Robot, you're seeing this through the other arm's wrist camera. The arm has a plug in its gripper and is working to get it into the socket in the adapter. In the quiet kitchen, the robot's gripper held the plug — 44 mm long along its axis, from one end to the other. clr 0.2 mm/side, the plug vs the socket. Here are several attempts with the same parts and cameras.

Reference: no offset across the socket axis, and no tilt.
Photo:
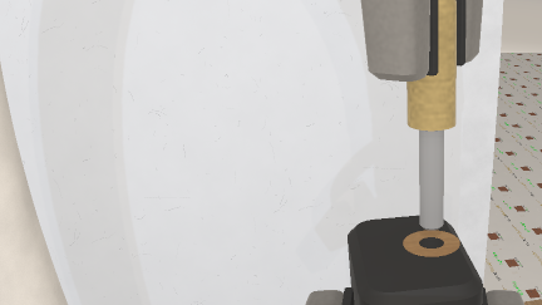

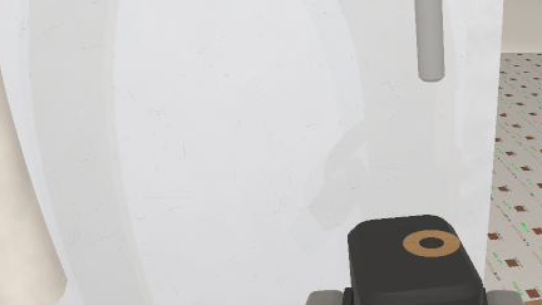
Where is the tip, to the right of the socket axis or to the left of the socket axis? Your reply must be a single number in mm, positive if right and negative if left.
0
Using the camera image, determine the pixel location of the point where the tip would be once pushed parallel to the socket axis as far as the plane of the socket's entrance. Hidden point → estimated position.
(431, 243)
